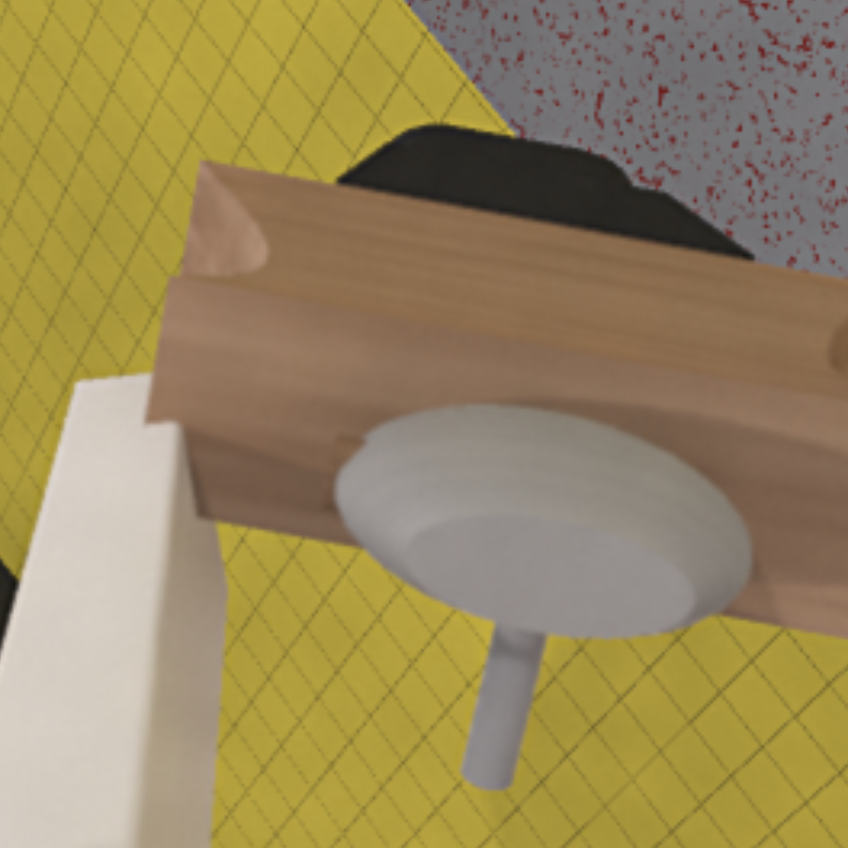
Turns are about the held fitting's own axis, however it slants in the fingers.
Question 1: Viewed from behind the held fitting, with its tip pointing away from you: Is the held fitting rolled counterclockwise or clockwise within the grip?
clockwise

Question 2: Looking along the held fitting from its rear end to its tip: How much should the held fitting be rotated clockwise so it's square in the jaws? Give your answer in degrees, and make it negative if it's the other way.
-18

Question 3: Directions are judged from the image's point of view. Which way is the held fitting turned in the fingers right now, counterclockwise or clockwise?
clockwise
